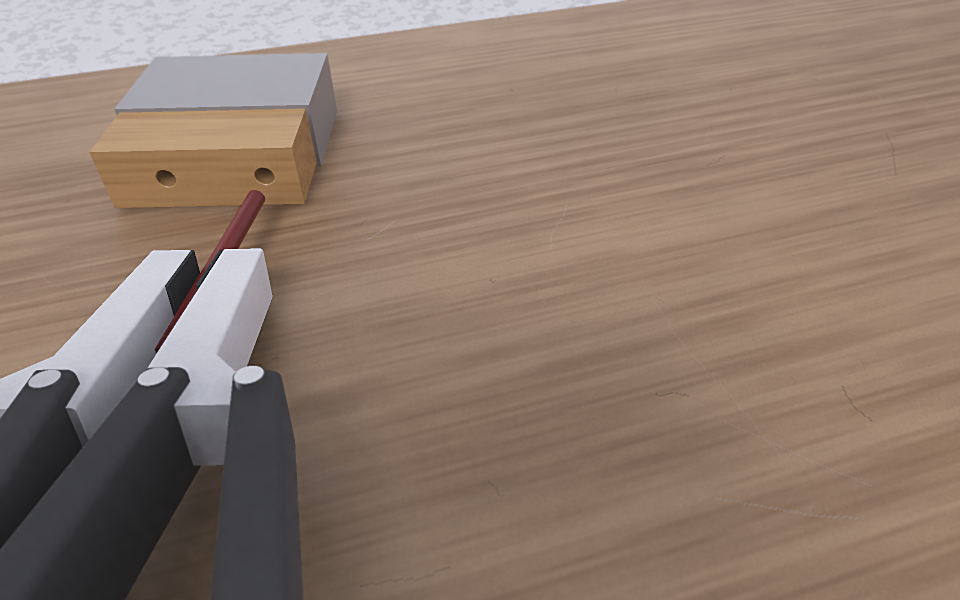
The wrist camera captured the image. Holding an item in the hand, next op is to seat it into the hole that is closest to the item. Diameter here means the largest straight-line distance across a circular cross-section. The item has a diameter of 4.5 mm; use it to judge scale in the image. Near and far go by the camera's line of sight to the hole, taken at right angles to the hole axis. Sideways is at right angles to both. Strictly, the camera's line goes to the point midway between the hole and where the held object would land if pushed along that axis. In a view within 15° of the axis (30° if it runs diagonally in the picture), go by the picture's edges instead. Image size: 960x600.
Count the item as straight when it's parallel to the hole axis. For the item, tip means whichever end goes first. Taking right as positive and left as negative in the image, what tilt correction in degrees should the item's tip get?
-5°
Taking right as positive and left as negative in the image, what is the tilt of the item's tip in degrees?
5°
